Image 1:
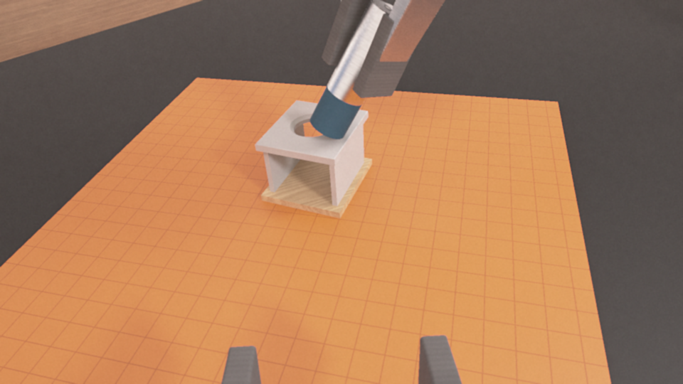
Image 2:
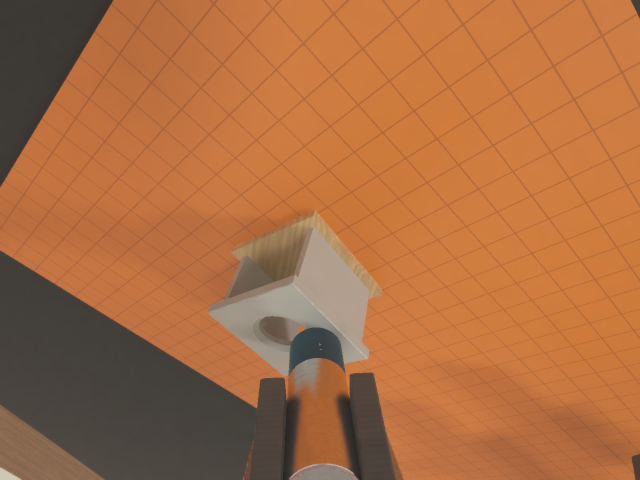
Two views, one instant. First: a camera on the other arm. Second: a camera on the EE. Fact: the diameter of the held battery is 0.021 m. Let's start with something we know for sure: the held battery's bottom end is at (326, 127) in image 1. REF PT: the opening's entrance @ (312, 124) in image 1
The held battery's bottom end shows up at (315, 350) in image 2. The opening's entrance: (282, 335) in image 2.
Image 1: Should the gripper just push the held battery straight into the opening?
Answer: No. Swing the held battery's tail end 30° to the left, pivoting on its tip. Move the held battery 8.1 mm to the left and 13.1 mm away from the viewer. Then guide it straight in.
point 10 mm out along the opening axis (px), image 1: (310, 109)
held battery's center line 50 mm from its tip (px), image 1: (370, 46)
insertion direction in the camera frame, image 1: [0.05, 0.78, 0.62]
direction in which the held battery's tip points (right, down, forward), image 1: [-0.44, 0.73, 0.51]
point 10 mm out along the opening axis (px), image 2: (276, 355)
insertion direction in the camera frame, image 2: [0.19, -0.68, 0.70]
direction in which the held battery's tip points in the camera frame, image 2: [-0.04, -0.30, 0.95]
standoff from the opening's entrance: 5.1 mm
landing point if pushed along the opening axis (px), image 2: (318, 339)
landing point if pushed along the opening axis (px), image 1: (327, 135)
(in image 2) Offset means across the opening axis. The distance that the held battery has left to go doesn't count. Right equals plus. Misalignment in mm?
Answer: 14.9 mm
